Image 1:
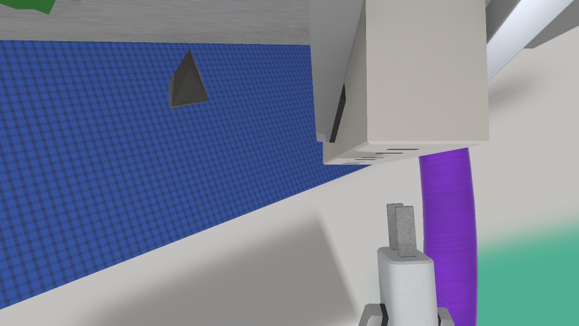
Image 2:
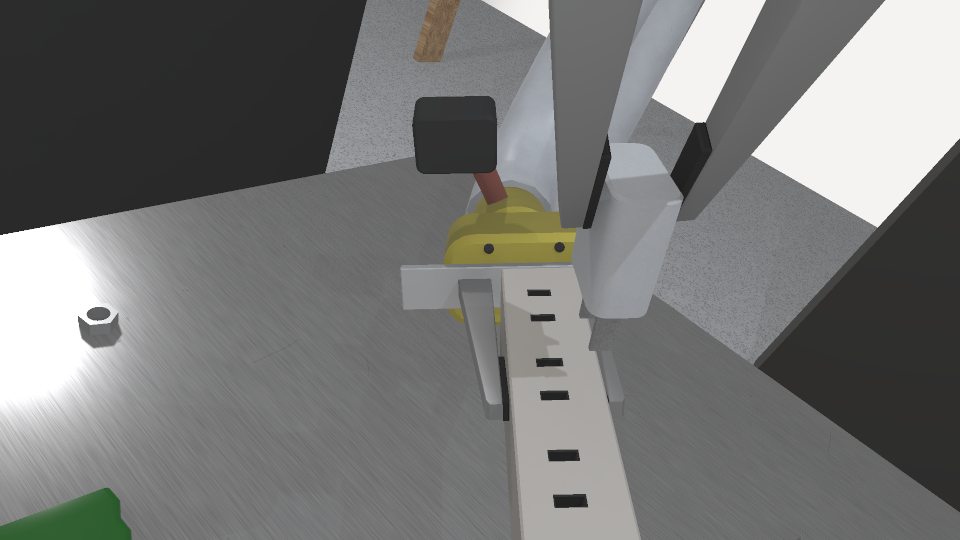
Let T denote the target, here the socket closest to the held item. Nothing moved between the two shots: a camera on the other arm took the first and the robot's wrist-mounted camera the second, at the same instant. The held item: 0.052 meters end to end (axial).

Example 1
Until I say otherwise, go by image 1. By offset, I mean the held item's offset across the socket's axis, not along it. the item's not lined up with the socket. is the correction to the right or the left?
to the left
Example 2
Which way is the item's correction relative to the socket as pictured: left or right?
Left
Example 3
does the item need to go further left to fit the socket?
yes
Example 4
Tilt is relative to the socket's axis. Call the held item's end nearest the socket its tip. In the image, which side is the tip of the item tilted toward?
Left
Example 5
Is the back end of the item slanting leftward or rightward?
It slants rightward.
